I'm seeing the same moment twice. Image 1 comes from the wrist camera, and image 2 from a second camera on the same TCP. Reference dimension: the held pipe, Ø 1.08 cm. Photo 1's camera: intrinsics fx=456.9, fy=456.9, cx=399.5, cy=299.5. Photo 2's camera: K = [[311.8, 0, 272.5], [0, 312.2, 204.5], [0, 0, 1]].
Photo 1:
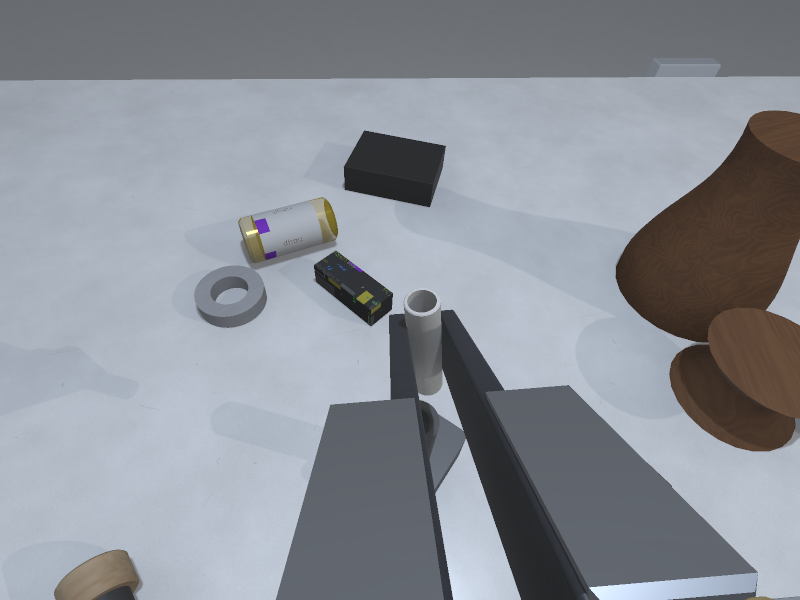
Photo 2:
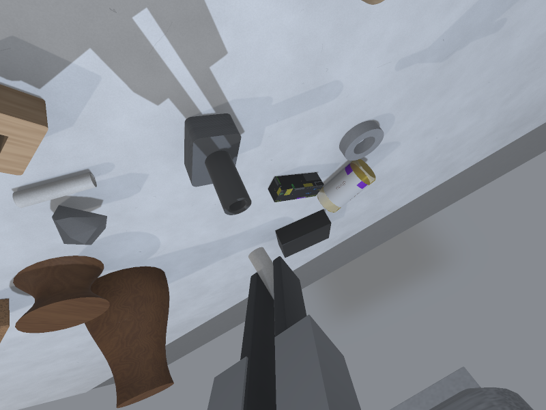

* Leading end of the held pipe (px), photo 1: (427, 382)
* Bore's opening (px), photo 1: (417, 420)
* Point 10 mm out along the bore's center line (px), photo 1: (419, 410)
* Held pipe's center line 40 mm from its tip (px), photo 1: (422, 312)
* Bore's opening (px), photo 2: (238, 206)
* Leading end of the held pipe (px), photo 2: (256, 252)
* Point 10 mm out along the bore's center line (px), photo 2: (243, 219)
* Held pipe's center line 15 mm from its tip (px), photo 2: (268, 273)
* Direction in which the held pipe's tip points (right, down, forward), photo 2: [-0.52, -0.74, 0.43]
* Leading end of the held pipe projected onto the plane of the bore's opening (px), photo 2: (236, 207)
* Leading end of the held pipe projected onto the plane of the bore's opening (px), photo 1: (419, 421)

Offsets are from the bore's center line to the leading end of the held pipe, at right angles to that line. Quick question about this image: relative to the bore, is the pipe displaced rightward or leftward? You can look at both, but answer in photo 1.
It's displaced rightward.

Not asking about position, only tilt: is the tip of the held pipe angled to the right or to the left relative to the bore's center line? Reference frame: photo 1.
Right

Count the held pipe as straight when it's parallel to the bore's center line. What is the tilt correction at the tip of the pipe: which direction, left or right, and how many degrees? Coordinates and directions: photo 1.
Left, 8°

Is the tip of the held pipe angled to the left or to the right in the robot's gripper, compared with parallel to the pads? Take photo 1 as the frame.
Right

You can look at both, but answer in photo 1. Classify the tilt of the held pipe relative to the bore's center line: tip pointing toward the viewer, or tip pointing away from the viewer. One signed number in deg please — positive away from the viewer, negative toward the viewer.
0
